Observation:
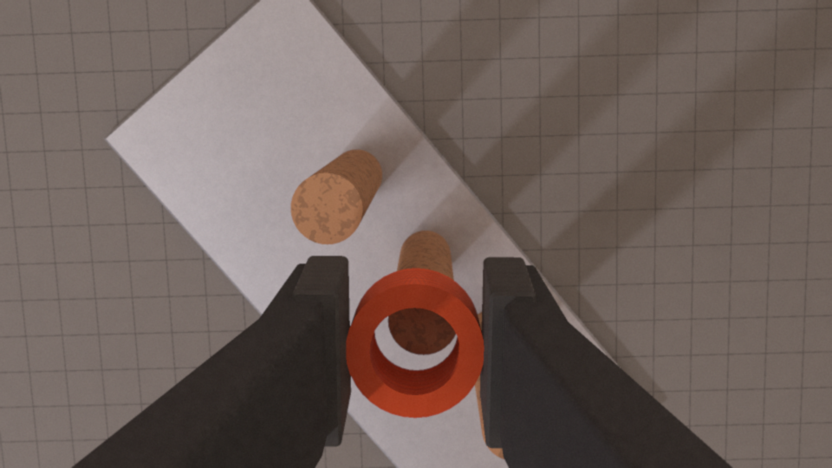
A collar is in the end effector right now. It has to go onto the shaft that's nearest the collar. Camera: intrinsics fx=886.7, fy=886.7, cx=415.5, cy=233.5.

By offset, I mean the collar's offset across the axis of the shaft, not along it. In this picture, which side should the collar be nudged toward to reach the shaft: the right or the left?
It should be nudged toward the right.
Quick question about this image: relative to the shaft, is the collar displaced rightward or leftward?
It's displaced leftward.
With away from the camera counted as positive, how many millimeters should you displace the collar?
-1.7 mm
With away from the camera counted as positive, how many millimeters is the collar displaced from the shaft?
1.7 mm
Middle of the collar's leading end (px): (416, 330)
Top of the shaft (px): (423, 320)
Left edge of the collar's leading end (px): (352, 327)
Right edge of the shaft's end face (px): (458, 322)
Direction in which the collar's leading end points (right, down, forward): [0.02, -0.16, 0.99]
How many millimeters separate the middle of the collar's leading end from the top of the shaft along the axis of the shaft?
Hard to tell when looking along the axis: probably 0 to 14 mm. A side view would settle it.
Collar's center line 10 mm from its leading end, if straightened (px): (415, 346)
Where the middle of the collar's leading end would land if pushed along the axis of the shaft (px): (416, 329)
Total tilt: 0°
